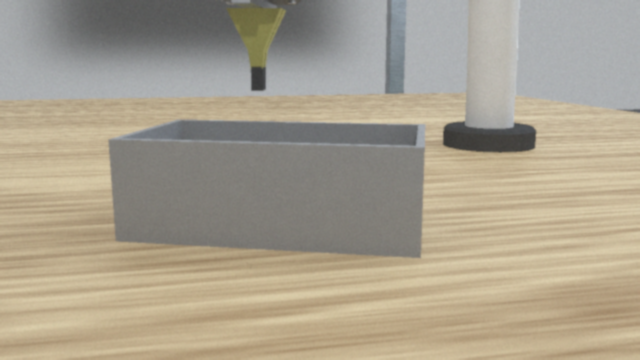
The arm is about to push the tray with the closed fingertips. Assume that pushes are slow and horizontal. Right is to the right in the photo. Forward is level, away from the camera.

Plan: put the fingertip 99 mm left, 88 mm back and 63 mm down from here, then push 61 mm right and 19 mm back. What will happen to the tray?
It slides, and turns counterclockwise by about 15° (seen from above).
